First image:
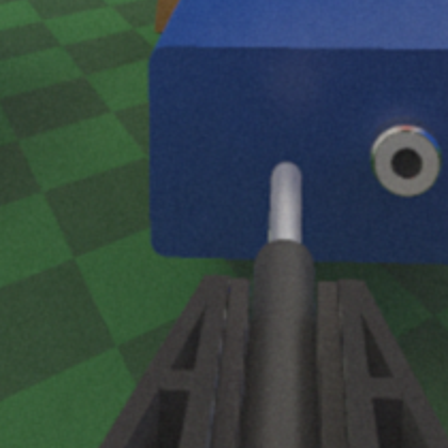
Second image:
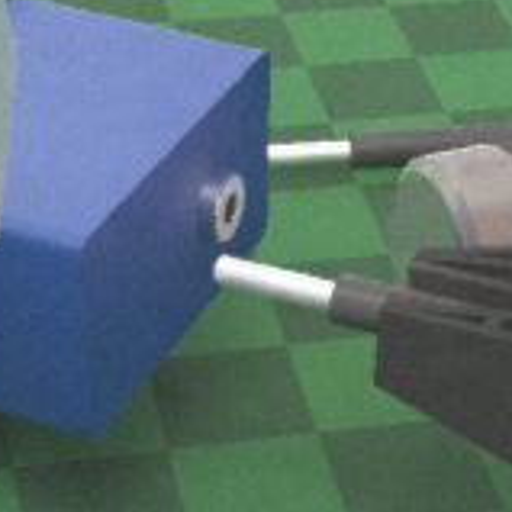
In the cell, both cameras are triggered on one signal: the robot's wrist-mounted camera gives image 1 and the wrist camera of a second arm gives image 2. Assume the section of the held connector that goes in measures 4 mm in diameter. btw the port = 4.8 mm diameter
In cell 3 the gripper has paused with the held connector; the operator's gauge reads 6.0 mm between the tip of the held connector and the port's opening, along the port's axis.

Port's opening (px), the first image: (406,163)
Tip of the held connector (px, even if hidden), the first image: (286,174)
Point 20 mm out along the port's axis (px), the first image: (424,261)
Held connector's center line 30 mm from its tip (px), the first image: (281,356)
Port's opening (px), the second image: (230,208)
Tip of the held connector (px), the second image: (216,268)
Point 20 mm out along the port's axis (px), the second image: (356,240)
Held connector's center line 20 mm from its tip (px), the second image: (351,301)
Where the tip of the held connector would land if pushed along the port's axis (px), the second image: (178,258)
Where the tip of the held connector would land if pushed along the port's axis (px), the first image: (288,150)
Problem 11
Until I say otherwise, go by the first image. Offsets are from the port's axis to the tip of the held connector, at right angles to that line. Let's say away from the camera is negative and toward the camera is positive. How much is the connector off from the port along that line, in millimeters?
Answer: +2.4 mm
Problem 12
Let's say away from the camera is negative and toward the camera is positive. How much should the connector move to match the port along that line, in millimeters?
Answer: -2.4 mm
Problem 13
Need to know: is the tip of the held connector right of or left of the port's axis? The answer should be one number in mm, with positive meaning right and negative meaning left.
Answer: -17.5
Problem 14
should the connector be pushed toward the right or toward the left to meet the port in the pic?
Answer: toward the right
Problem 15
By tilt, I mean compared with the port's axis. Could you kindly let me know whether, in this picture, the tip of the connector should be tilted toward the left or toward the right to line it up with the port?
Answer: The tip should be tilted toward the right.
